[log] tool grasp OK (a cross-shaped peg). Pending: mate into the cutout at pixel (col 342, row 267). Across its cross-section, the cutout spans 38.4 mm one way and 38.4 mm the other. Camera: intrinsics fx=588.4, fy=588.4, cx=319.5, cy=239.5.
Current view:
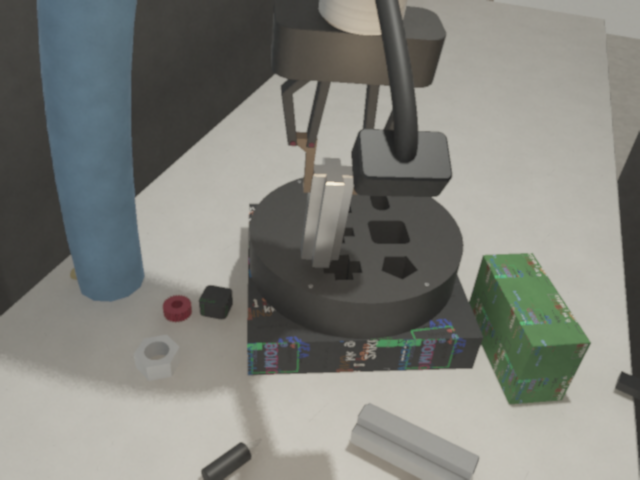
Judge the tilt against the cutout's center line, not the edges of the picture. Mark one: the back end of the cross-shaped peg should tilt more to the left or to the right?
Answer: left
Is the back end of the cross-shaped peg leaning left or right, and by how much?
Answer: Right, 4°
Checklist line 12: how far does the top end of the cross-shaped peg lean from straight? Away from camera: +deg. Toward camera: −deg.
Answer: -7°
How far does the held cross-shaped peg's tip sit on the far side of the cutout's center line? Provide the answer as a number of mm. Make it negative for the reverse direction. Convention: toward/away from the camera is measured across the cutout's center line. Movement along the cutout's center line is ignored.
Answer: +4
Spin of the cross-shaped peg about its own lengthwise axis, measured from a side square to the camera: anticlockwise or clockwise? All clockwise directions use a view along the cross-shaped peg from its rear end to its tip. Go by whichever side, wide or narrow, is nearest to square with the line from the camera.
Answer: anticlockwise
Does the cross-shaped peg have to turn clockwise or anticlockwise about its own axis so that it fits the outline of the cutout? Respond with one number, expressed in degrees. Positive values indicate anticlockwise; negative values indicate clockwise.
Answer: 0
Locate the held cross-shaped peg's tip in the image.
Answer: [319, 254]
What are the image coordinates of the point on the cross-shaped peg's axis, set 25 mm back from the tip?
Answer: [322, 236]
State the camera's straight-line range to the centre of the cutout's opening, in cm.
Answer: 58.4 cm
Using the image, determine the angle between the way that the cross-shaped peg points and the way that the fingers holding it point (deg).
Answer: 0
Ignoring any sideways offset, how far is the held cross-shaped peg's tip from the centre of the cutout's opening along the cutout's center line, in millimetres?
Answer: 10 mm
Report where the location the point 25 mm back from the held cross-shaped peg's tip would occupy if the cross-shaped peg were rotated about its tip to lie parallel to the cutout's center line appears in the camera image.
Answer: [320, 234]
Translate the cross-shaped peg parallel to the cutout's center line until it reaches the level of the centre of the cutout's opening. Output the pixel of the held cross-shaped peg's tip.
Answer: [318, 262]
